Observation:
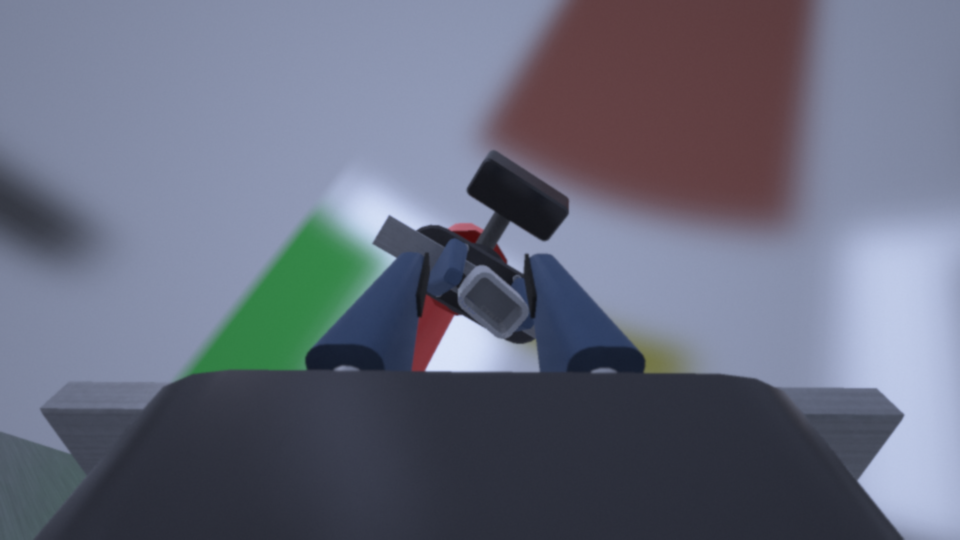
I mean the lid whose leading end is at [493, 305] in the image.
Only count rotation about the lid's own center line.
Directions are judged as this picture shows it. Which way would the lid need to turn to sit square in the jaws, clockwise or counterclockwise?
counterclockwise
